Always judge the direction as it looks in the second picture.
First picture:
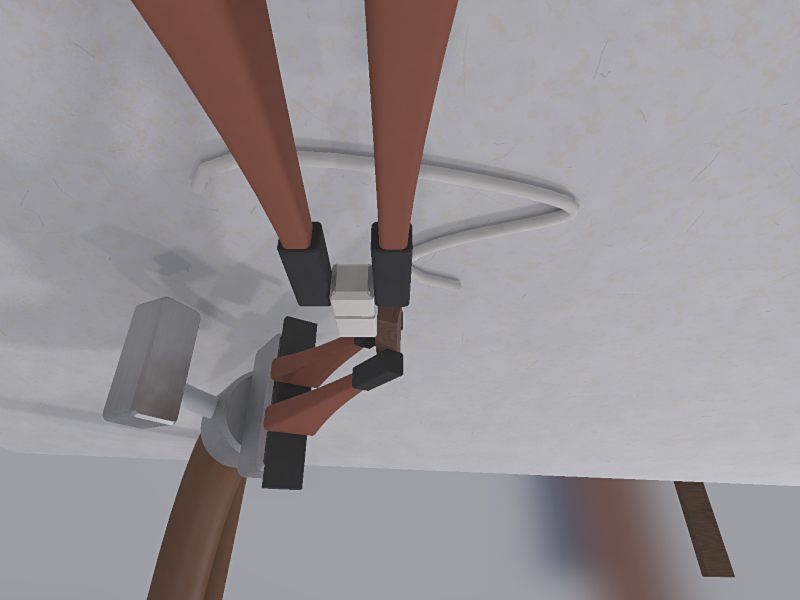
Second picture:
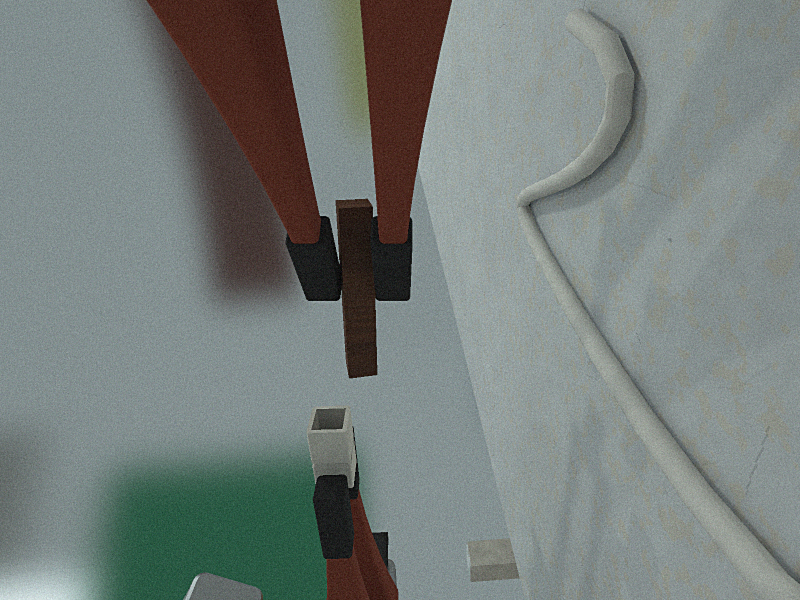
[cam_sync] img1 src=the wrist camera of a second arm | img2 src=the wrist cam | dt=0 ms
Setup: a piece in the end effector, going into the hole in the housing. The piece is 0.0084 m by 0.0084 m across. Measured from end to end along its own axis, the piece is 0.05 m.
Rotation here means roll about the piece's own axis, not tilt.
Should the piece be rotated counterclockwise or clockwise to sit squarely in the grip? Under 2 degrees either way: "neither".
clockwise
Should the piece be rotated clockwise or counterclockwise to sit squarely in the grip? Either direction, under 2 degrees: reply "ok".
clockwise
